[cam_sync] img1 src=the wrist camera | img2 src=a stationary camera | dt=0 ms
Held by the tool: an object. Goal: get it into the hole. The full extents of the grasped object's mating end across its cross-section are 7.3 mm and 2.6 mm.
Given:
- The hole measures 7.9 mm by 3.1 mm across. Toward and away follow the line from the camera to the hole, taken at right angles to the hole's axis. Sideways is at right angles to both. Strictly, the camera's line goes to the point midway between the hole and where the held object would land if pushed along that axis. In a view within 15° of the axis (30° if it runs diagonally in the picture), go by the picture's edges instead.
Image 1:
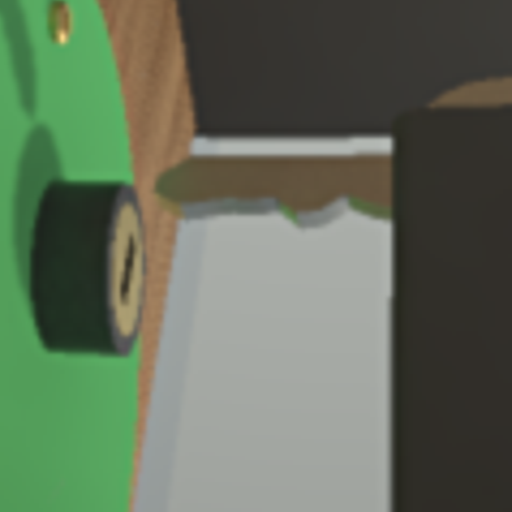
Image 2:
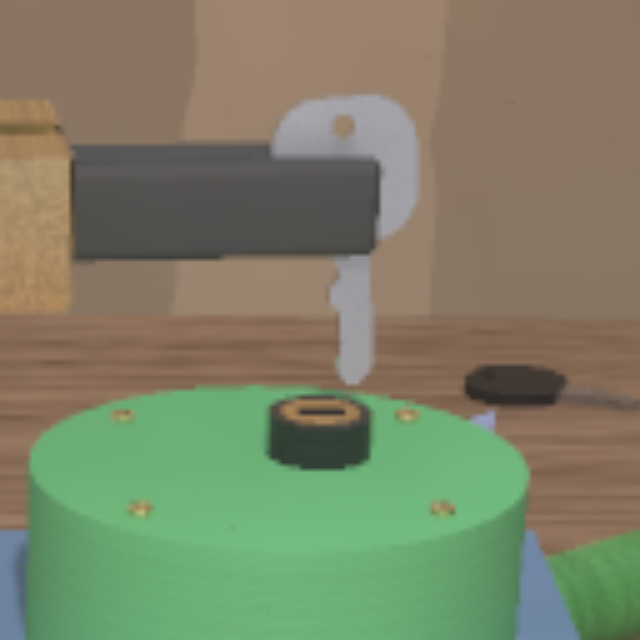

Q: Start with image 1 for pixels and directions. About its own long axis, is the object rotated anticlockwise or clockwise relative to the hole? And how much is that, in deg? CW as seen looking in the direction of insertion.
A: Can't tell exactly from this view: probably between 16.0 degrees clockwise and 12.0 degrees anticlockwise. A closer look or another angle would help.

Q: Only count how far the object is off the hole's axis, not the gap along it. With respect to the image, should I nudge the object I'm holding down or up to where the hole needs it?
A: down

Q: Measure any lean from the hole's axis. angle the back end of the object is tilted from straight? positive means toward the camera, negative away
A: +7.8°

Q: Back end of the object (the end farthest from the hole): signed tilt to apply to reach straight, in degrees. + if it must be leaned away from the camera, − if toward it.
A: 7.8°
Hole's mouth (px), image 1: (127, 269)
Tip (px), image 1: (158, 191)
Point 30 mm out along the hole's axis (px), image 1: (437, 272)
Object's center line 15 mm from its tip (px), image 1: (309, 192)
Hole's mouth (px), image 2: (320, 411)
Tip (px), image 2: (351, 383)
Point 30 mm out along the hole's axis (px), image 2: (330, 238)
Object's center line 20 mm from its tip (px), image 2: (346, 265)
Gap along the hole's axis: 3 mm
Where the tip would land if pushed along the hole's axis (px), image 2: (350, 400)
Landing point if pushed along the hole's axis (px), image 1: (126, 190)
